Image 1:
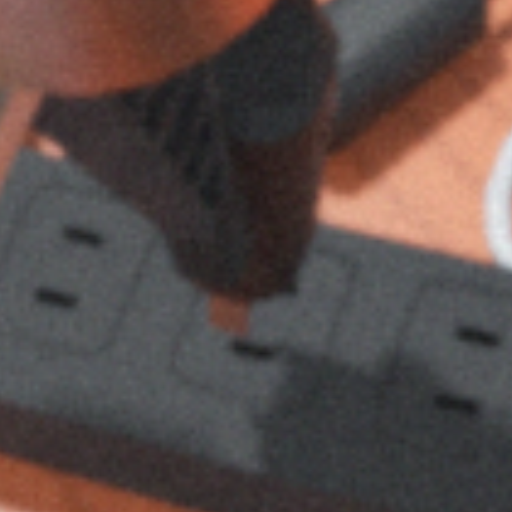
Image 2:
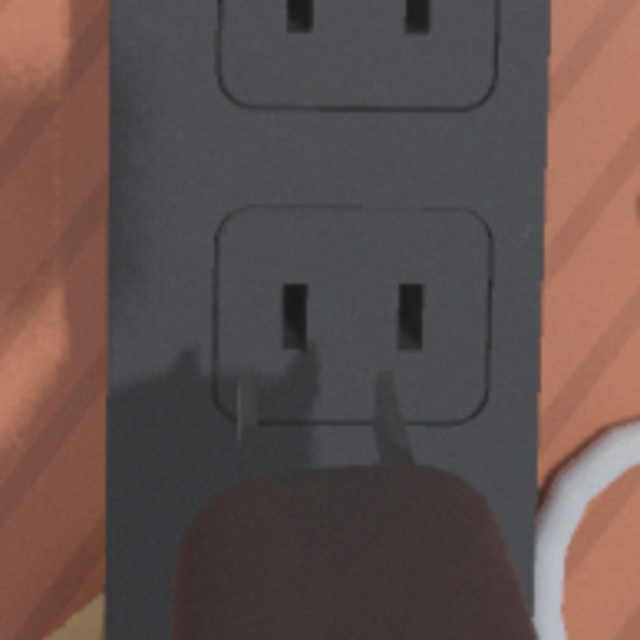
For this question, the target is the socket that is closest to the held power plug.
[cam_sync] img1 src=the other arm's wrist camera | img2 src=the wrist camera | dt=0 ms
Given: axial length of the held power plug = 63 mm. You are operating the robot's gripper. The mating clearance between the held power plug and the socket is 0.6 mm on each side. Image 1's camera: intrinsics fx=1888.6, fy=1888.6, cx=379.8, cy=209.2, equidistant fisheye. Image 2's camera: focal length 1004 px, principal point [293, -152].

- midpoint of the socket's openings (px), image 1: [263, 318]
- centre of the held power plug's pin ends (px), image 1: [242, 295]
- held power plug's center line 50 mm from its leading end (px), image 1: [255, 108]
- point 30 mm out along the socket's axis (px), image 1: [246, 224]
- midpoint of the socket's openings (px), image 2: [352, 317]
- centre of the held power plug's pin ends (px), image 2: [314, 401]
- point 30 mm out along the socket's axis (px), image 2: [384, 510]
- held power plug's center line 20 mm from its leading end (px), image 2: [342, 592]
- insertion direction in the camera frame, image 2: [-0.02, -0.05, 1.00]
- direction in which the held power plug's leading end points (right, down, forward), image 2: [-0.09, -0.16, 0.98]
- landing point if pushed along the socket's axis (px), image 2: [307, 314]
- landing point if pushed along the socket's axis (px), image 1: [252, 343]
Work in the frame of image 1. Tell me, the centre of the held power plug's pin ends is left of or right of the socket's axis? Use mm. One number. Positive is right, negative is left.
-3
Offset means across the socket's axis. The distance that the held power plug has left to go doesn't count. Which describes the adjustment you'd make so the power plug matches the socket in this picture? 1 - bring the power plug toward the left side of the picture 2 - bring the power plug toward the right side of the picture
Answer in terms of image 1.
2
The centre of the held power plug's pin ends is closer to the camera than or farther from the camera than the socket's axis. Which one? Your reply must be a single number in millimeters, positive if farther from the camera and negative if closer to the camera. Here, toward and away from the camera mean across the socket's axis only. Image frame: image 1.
-4
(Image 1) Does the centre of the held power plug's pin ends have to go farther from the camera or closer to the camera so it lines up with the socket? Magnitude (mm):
farther, 4 mm
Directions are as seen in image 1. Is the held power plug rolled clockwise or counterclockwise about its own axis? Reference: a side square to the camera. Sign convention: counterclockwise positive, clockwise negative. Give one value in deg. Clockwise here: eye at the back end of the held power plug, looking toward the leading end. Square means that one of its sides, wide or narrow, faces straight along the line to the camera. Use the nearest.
-15
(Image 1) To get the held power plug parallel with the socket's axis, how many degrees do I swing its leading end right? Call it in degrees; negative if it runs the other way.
8
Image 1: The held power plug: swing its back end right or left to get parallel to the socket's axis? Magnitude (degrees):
left, 8°
